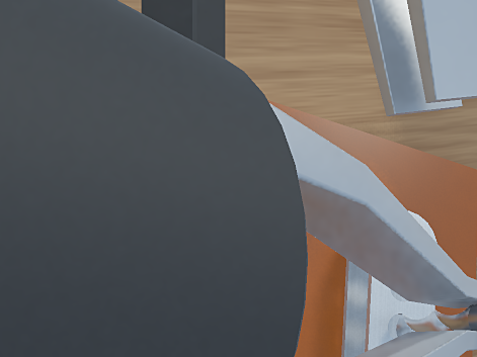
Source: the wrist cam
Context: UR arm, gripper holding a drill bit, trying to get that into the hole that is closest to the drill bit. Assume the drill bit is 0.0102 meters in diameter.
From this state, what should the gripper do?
It's lined up and straight, so slide it straight in.
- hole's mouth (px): [400, 327]
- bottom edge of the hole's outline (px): [402, 341]
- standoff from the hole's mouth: 0.2 mm
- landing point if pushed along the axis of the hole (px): [401, 326]
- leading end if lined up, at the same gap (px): [401, 327]
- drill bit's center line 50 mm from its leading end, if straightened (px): [467, 318]
